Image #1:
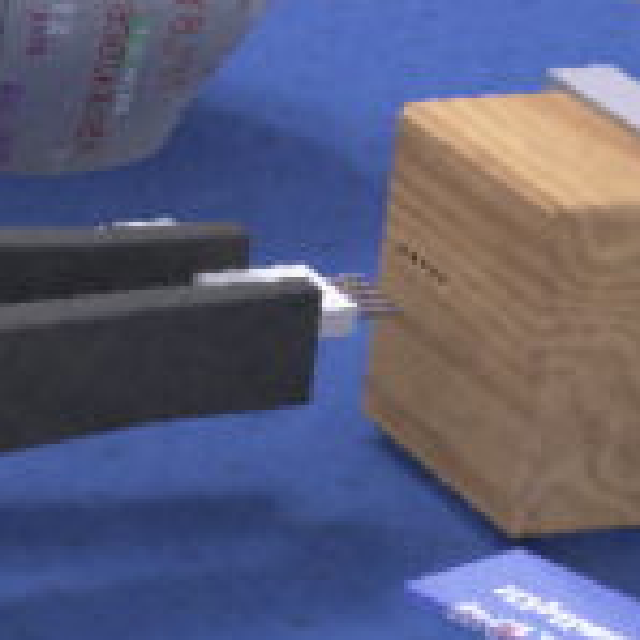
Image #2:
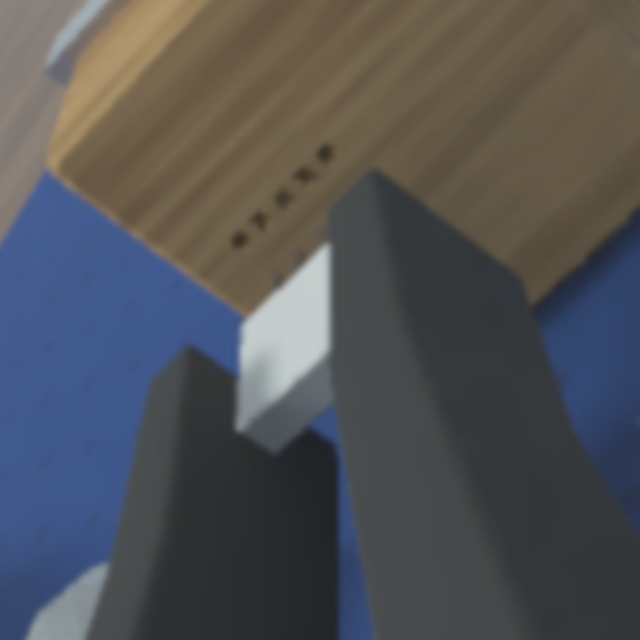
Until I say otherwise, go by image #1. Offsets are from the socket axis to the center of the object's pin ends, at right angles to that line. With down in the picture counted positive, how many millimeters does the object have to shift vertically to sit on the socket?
-4 mm
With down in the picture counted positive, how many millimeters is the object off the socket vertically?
4 mm
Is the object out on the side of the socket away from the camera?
No
